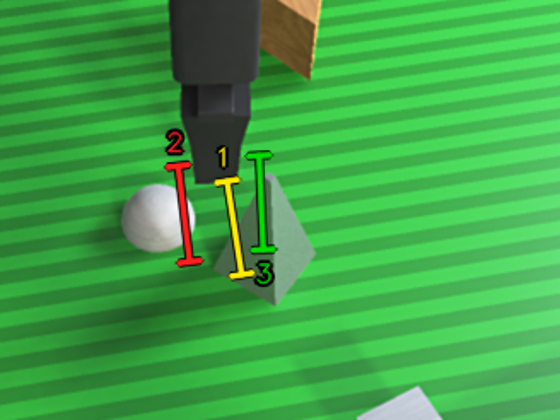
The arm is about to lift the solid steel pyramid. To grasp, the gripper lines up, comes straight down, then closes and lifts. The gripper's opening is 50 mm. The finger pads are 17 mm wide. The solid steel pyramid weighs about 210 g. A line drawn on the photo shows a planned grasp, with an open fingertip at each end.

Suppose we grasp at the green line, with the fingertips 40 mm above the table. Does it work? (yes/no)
yes
